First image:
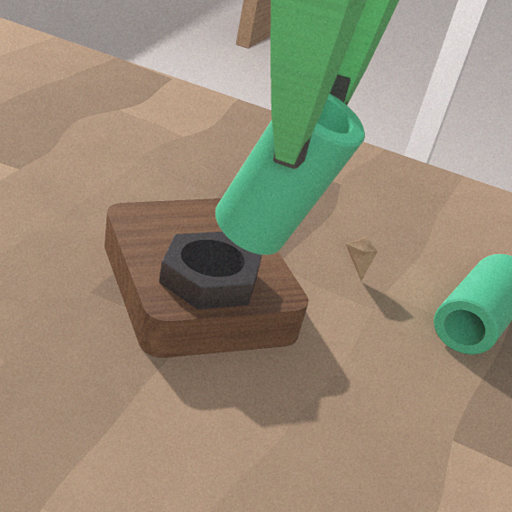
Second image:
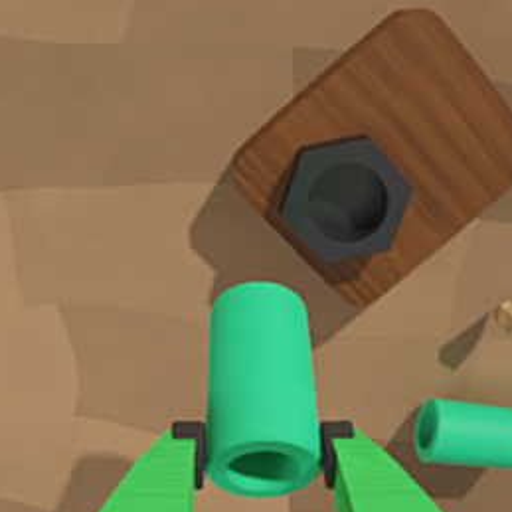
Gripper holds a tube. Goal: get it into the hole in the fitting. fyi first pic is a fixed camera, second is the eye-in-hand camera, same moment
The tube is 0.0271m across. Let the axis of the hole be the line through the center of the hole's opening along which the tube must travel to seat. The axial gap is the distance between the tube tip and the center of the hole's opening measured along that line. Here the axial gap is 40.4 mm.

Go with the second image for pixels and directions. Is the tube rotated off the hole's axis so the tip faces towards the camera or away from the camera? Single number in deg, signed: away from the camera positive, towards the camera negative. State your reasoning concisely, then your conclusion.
If it were straight, the tube would be seen about 26° from end-on
It's seen about 45° from end-on
Its rear end leans 45 - 26 = 19° away from the camera, so its tip points towards the camera
Answer: -19

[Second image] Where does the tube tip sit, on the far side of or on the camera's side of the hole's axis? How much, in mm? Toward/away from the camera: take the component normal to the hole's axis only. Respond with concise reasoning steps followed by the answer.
The second image: tip at [257, 318], hole at [348, 203]
The first image: tip at [250, 225], hole at [212, 257]
Let g be the gap along the axis, d the offset away from the second image's camera, and s the offset to the right in the second image
s ≈ -36.0 mm
In the second image it looks 14.1 mm out along the axis: 0.32 g + 0.92 d + 0.25 s = 14.1
In the first image it looks 13.3 mm out along the axis: 0.83 g - 0.01 d + 0.56 s = 13.3
Solving: g = 40.4 mm, d = 11.0 mm
Answer: Far side, 11.0 mm

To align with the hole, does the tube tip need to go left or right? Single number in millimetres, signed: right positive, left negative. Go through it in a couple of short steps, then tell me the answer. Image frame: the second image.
Tip at [257, 318], hole at [348, 203]
Gap along the axis ≈ 40.4 mm
Pushed straight in, it lands at [253, 266]
Its miss has a component of 109.5 px left
Scale that way ≈ 3.04 px/mm
Offset = 109.5 / 3.04 = 36.0 mm
Answer: 36.0

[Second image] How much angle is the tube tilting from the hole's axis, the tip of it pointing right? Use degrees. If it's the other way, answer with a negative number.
6
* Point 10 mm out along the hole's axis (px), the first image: [216, 237]
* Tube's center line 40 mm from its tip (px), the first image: [311, 138]
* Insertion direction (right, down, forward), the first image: [-0.09, 0.77, 0.63]
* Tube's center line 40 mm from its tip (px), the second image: [262, 437]
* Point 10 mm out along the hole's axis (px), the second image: [353, 212]
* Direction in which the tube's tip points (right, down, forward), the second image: [-0.01, -0.72, 0.69]
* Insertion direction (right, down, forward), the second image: [-0.02, -0.45, 0.89]
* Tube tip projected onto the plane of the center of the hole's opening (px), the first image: [230, 314]

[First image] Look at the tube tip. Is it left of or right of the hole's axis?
Right
